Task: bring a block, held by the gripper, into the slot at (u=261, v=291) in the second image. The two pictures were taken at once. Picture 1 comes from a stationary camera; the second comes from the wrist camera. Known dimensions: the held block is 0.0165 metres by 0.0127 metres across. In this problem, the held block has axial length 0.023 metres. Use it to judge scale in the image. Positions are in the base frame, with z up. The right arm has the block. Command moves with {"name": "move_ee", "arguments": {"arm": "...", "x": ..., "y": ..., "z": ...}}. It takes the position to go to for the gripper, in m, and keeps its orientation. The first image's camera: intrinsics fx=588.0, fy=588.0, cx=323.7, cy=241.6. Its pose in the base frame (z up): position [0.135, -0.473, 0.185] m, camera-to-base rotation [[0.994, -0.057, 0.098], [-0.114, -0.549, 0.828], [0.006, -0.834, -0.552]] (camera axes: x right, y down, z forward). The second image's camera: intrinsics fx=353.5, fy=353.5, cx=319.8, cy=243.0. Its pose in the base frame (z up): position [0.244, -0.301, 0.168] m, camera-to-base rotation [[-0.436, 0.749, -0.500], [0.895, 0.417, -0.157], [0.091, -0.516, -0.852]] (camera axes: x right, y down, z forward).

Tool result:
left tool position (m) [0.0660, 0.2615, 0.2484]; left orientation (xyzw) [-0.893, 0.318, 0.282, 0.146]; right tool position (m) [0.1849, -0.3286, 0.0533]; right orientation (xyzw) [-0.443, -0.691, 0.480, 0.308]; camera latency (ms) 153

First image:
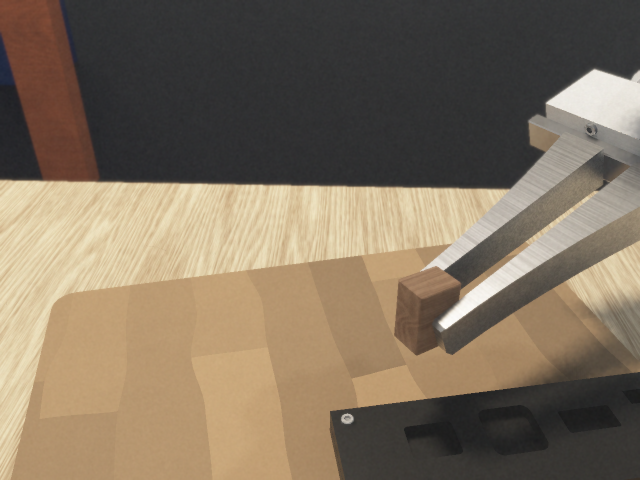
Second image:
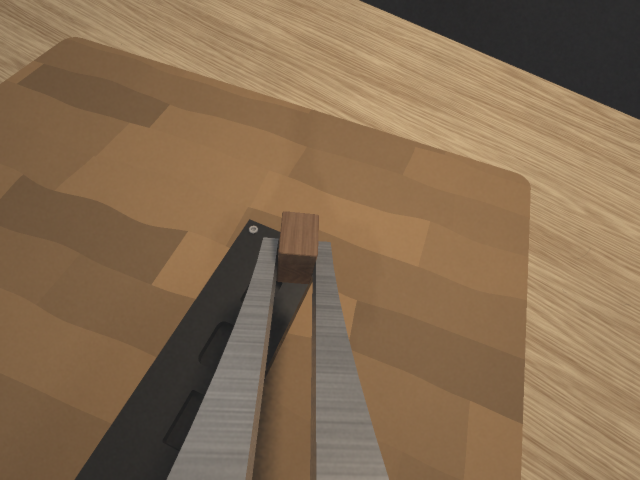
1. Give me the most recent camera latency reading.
153 ms
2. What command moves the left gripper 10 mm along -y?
{"name": "move_ee", "arguments": {"arm": "left", "x": 0.0660, "y": 0.2515, "z": 0.2484}}
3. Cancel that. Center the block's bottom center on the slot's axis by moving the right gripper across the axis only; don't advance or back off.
{"name": "move_ee", "arguments": {"arm": "right", "x": 0.1882, "y": -0.3433, "z": 0.0533}}
